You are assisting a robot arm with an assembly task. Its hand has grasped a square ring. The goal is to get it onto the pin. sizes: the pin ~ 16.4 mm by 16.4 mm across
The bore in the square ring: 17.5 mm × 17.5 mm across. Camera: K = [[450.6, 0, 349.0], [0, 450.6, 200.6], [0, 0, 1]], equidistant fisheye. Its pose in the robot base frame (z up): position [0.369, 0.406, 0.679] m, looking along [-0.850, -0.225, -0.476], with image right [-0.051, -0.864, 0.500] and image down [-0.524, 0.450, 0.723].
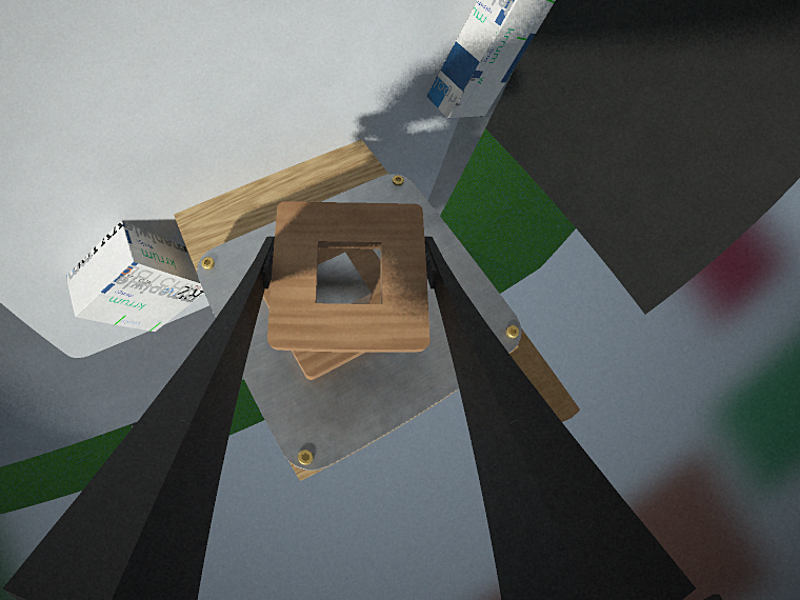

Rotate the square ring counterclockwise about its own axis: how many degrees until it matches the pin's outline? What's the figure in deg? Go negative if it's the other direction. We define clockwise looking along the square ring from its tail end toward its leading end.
30
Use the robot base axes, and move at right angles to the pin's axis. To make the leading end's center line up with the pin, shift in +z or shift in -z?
-z
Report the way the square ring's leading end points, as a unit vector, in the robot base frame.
[-0.99, 0.02, -0.10]
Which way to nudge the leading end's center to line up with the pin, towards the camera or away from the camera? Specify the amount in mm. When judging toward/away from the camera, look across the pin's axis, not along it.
Away, 5.1 mm
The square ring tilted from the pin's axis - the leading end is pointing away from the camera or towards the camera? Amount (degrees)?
Away, 8°
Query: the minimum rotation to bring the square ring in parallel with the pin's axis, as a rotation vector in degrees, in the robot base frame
[1, 6, -6]
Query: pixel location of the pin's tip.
(335, 283)
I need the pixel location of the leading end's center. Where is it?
(349, 277)
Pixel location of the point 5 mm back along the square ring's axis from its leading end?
(349, 272)
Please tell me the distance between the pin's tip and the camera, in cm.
14.1 cm
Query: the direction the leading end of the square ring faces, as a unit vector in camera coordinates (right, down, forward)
[-0.02, 0.46, 0.89]
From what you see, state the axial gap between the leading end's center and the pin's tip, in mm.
15.4 mm
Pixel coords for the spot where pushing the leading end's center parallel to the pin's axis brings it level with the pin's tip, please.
(345, 299)
